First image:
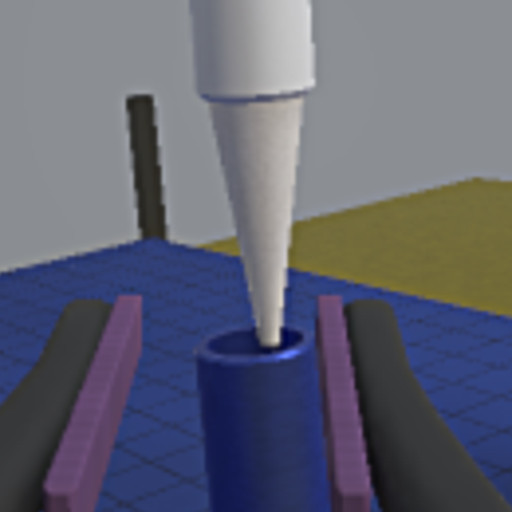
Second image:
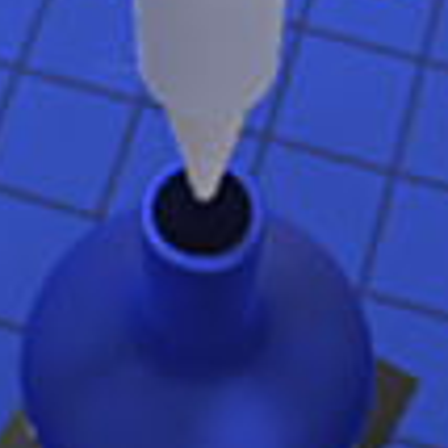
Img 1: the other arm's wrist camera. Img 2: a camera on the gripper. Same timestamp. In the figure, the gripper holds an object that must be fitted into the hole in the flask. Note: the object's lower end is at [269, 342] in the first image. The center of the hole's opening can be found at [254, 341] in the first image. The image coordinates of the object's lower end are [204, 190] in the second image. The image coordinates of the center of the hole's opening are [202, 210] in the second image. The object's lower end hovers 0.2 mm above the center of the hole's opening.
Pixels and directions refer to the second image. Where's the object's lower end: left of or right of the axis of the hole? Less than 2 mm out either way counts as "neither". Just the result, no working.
neither

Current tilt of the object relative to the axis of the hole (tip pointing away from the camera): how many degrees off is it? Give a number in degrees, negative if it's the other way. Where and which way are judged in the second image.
-2

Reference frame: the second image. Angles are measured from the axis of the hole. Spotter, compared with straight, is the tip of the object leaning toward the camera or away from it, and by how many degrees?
Toward the camera, 2°

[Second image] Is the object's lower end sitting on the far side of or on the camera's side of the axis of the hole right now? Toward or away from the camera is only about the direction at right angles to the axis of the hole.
Far side
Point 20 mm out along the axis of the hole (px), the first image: [240, 182]
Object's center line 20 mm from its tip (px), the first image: [260, 182]
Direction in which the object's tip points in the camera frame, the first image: [0.06, 0.99, 0.12]
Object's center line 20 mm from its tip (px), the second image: [206, 110]
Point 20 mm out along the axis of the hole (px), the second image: [204, 139]
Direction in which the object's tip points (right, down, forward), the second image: [0.01, 0.51, 0.86]
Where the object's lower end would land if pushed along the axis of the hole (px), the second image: [204, 191]
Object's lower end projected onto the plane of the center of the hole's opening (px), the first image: [269, 343]
